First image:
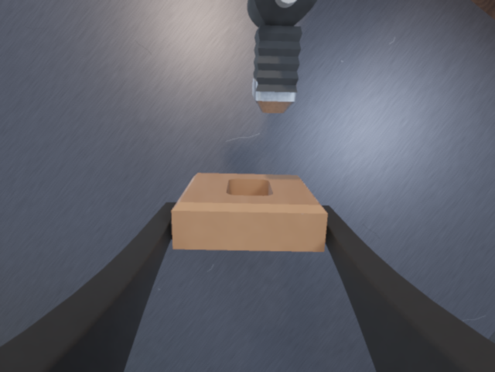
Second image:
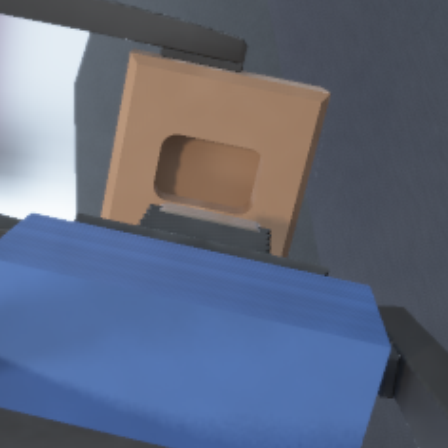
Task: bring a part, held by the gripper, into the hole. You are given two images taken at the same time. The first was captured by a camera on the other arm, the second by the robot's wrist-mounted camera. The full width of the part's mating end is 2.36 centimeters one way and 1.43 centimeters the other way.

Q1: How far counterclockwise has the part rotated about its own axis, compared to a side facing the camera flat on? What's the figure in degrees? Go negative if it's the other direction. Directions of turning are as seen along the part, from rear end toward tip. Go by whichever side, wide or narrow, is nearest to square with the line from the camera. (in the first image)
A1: +6
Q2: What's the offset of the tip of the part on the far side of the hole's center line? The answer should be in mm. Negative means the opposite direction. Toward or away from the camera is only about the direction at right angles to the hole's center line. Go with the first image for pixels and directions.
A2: +0.6
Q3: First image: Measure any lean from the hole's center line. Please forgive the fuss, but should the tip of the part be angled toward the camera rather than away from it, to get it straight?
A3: Yes
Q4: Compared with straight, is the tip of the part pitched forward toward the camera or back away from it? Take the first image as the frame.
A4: The tip is pitched back away from the camera.
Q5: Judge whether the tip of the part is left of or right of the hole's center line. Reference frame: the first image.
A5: Right
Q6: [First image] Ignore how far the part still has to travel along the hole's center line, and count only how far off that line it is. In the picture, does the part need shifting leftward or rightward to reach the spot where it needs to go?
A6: It needs shifting leftward.
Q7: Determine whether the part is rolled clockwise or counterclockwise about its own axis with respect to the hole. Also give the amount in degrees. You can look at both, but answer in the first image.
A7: Counterclockwise, 1 degree
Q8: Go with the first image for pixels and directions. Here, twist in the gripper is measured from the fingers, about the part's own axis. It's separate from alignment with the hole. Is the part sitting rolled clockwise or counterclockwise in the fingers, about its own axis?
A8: Clockwise
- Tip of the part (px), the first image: [271, 110]
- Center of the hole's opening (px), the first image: [249, 186]
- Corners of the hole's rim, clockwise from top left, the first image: [228, 178], [268, 179], [274, 196], [225, 195]
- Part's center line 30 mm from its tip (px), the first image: [276, 22]
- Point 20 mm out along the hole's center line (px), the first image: [250, 136]
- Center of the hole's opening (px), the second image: [208, 175]
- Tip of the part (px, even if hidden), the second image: [206, 237]
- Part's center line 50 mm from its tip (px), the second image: [183, 316]
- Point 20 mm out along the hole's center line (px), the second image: [211, 193]
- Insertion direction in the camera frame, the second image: [0.02, -0.33, 0.94]
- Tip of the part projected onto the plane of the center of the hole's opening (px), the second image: [202, 203]
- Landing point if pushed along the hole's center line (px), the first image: [268, 186]
